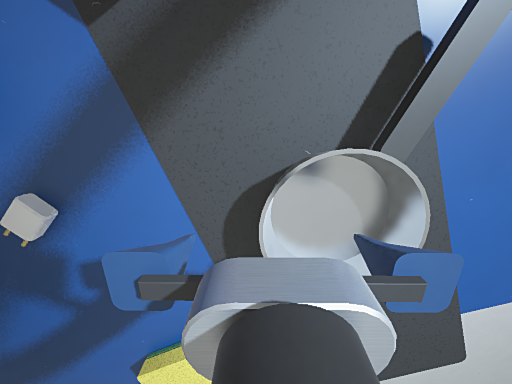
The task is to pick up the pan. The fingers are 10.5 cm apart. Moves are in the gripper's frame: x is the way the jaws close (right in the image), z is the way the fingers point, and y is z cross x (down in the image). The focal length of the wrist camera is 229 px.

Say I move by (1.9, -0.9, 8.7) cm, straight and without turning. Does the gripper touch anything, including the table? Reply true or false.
true

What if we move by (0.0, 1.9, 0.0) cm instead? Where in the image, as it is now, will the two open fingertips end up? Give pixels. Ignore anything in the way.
(198, 259) and (349, 260)

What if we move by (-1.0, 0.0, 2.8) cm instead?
(192, 217) and (327, 217)

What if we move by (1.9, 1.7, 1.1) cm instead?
(227, 249) and (371, 249)

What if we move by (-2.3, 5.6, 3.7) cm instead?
(186, 270) and (303, 270)

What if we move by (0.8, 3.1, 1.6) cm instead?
(215, 260) and (351, 260)

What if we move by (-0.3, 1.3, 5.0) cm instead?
(207, 220) and (326, 220)

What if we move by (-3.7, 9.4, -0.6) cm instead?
(156, 346) and (291, 347)

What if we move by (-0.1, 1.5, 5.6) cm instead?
(211, 219) and (326, 219)
